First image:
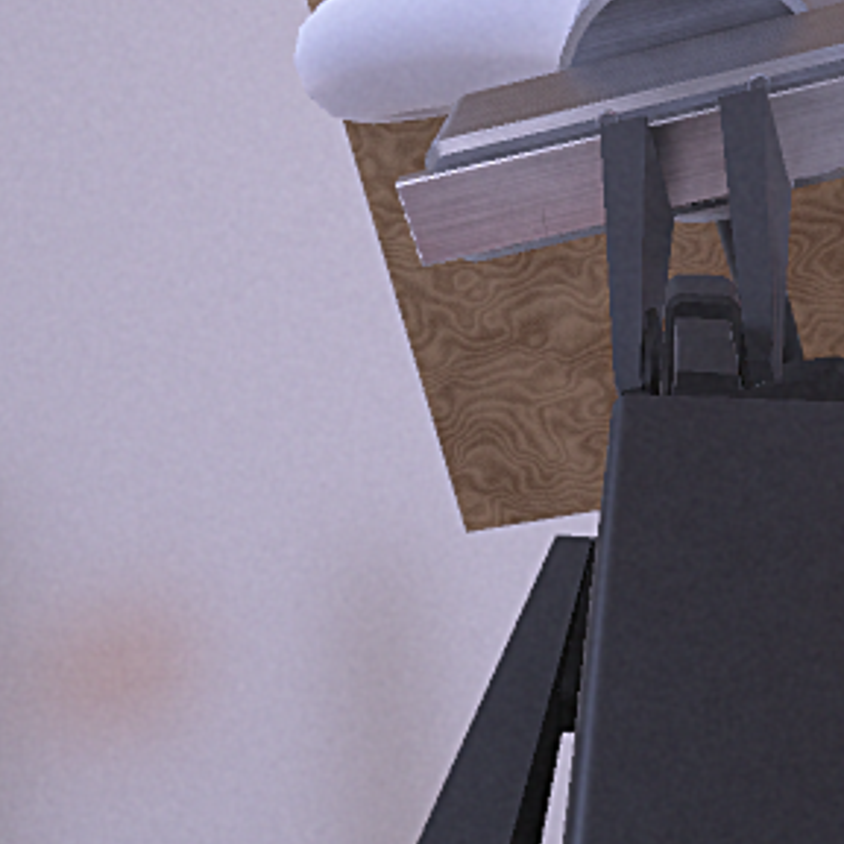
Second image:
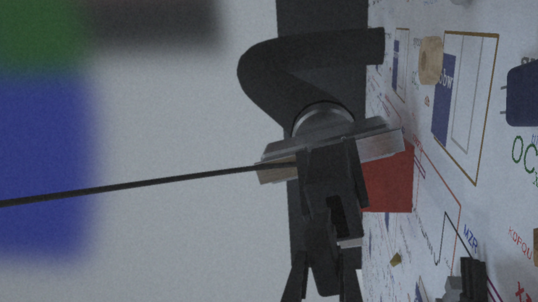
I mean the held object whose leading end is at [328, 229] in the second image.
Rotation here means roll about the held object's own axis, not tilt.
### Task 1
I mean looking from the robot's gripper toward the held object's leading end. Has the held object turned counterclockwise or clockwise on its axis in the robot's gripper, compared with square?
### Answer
counterclockwise
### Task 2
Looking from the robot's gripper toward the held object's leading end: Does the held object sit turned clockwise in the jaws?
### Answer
no
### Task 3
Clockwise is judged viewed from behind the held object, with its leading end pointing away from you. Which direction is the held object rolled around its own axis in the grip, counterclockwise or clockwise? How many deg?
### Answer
counterclockwise, 17.2 degrees
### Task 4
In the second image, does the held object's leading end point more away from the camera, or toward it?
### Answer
away
